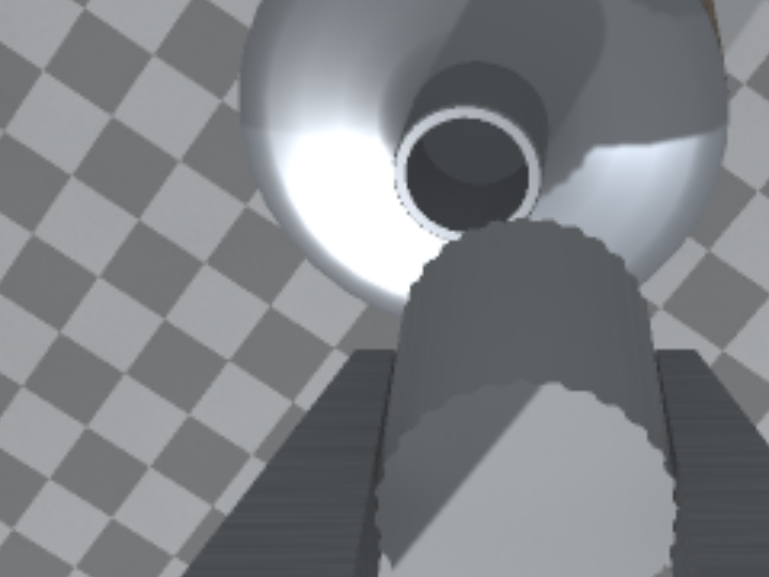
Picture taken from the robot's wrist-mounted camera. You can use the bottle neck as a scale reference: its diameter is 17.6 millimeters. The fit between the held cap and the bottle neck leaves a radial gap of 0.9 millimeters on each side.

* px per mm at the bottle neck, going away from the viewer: 8.0
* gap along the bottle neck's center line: 26.9 mm
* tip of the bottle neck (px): (467, 176)
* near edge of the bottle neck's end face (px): (479, 105)

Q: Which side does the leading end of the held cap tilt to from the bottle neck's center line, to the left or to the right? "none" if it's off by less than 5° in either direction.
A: none

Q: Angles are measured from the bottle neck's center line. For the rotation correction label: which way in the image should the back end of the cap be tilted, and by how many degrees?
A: Left, 3.3°
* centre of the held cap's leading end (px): (525, 331)
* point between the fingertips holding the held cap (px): (525, 378)
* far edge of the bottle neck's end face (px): (455, 244)
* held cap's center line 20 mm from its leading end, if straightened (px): (512, 437)
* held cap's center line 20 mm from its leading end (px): (525, 438)
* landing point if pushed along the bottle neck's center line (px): (539, 221)

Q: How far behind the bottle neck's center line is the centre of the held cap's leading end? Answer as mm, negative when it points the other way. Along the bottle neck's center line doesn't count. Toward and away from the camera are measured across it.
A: 4.1

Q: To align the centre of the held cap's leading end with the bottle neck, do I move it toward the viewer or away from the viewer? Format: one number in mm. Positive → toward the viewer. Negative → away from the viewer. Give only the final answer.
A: 4.1
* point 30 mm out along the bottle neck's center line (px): (439, 293)
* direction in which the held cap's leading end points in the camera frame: [0.00, -0.31, 0.95]
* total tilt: 3.3°
